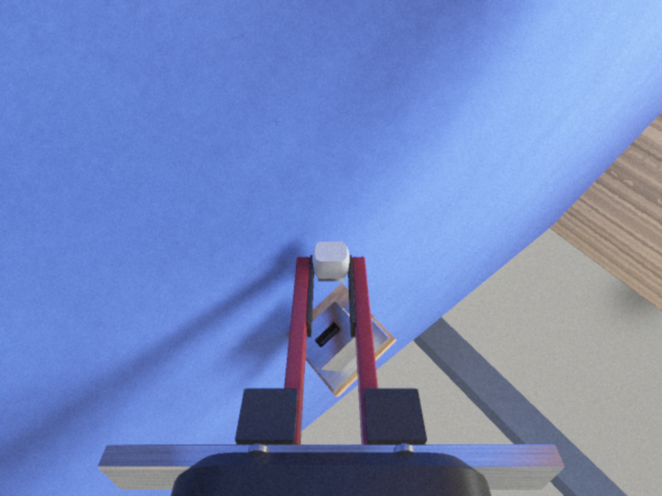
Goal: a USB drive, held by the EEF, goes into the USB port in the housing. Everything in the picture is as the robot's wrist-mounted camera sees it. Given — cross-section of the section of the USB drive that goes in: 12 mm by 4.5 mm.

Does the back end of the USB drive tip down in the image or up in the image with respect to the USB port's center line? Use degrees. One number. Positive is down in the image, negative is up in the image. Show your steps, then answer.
Tip at (331, 277)
30 mm back along its center line: (331, 252)
If it were straight, that would be at (314, 257)
The difference has a component of 4.2 px up in the image
At about 2.48 px/mm, that's 4.2 / 2.48 = 1.7 mm
Its back end leans asin(1.7 / 30) = 3° that way, so its tip points down in the image
Answer: -3
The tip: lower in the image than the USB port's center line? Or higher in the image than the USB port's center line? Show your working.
Tip at (331, 277), USB port at (327, 334)
Gap along the axis ≈ 7.3 mm
Pushed straight in, it lands at (334, 280)
Its miss has a component of 53.6 px up in the image
Scale that way ≈ 2.15 px/mm
Offset = 53.6 / 2.15 = 24.9 mm
Answer: higher
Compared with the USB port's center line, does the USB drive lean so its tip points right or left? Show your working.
Tip at (331, 277)
30 mm back along its center line: (331, 252)
If it were straight, that would be at (314, 257)
The difference has a component of 16.0 px right
At about 2.55 px/mm, that's 16.0 / 2.55 = 6.3 mm
Its back end leans asin(6.3 / 30) = 12° that way, so its tip points left
Answer: left
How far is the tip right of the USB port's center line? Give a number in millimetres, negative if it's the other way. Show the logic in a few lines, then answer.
Tip at (331, 277), USB port at (327, 334)
Gap along the axis ≈ 7.3 mm
Pushed straight in, it lands at (334, 280)
Its miss has a component of 6.8 px right
Scale that way ≈ 2.12 px/mm
Offset = 6.8 / 2.12 = 3.2 mm
Answer: 3.2
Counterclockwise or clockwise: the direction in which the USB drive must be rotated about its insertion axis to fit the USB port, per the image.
counterclockwise
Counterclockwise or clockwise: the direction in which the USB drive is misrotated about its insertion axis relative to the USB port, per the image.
clockwise
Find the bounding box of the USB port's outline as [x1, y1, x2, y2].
[313, 321, 341, 348]
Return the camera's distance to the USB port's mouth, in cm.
17.9 cm
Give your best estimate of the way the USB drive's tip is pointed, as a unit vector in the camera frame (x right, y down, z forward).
[0.00, 0.38, 0.92]
